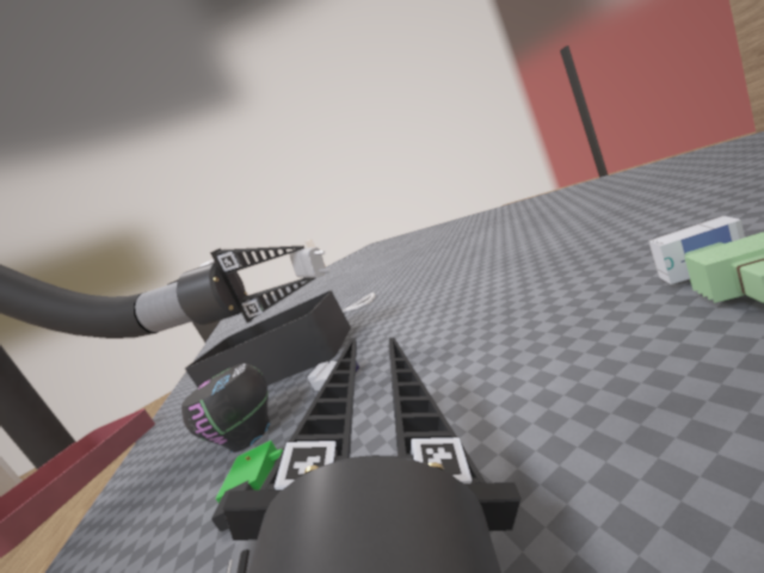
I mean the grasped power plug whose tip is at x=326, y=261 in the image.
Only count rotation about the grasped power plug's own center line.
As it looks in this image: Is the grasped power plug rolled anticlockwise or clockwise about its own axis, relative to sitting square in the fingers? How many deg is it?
6° clockwise

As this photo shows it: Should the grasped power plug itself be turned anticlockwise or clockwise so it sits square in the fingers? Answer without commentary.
Anticlockwise
